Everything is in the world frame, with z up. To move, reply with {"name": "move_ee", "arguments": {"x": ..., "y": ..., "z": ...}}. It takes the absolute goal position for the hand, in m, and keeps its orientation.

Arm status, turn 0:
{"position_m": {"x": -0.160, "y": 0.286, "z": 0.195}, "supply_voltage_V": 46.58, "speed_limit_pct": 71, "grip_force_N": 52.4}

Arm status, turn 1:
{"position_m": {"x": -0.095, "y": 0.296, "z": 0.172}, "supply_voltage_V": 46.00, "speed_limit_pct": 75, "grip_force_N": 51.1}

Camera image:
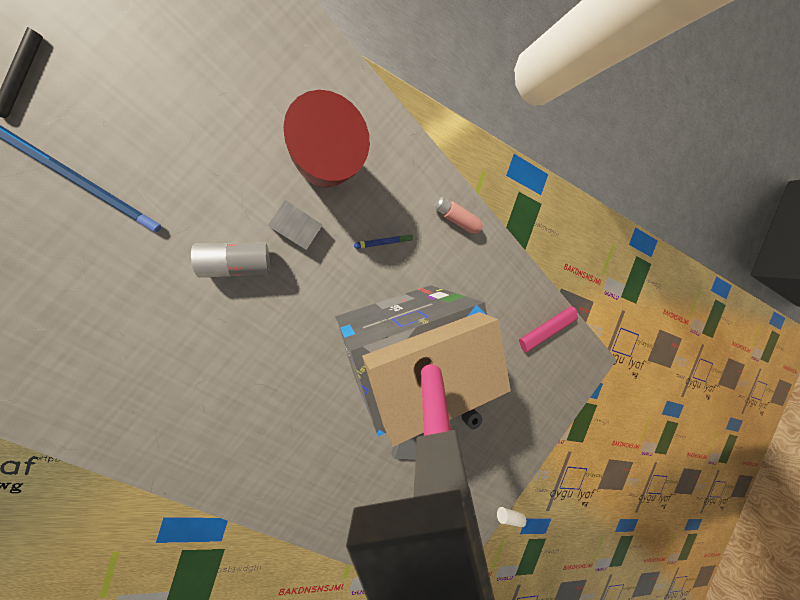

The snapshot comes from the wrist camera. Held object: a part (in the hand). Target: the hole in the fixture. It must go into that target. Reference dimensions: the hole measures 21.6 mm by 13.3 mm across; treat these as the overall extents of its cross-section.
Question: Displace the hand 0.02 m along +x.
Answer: {"name": "move_ee", "arguments": {"x": -0.075, "y": 0.296, "z": 0.172}}
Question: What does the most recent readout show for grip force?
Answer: 51.1 N
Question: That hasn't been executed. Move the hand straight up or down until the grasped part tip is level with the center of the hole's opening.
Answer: {"name": "move_ee", "arguments": {"x": -0.095, "y": 0.296, "z": 0.149}}
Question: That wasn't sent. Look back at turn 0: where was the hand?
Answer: {"x": -0.160, "y": 0.286, "z": 0.195}
